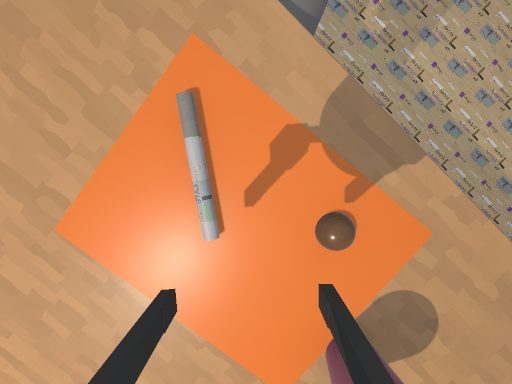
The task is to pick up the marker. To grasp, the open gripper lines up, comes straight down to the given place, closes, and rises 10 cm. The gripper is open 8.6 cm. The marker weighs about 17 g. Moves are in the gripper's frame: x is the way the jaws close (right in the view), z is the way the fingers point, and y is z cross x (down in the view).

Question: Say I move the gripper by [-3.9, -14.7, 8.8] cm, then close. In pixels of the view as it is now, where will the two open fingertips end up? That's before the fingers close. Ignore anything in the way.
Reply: [156, 96] and [248, 92]

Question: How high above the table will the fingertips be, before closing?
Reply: 0.8 cm

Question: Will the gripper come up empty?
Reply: No
